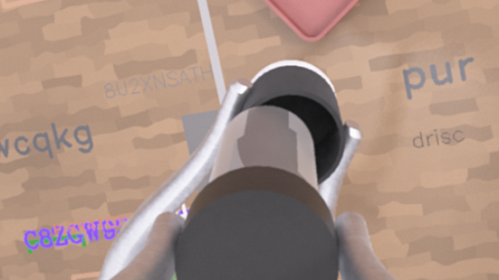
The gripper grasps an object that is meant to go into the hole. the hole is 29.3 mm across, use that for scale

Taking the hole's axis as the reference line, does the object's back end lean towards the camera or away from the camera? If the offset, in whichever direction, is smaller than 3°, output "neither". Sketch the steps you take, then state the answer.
Tip at (266, 149)
50 mm back along its center line: (260, 220)
If it were straight, that would be at (260, 220)
The difference has a component of 0.0 px towards the camera
At about 3.96 px/mm, that's 0.0 / 3.96 = 0.0 mm
Its back end leans asin(0.0 / 50) = 0° that way
Answer: neither

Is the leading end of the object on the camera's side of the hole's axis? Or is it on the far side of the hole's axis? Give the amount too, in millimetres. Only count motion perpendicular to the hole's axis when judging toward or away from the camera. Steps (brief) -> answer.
Tip at (266, 149), hole at (291, 141)
Gap along the axis ≈ 0.8 mm
Pushed straight in, it lands at (266, 149)
Its miss has a component of 8.0 px away from the camera
Scale that way ≈ 3.18 px/mm
Offset = 8.0 / 3.18 = 2.5 mm
Answer: far side, 2.5 mm

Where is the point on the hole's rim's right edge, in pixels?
(340, 143)

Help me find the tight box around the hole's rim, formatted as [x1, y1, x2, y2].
[242, 94, 340, 187]

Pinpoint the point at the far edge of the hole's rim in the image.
(289, 187)

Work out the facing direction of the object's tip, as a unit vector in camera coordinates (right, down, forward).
[0.00, -0.26, 0.96]

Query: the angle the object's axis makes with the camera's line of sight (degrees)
19°
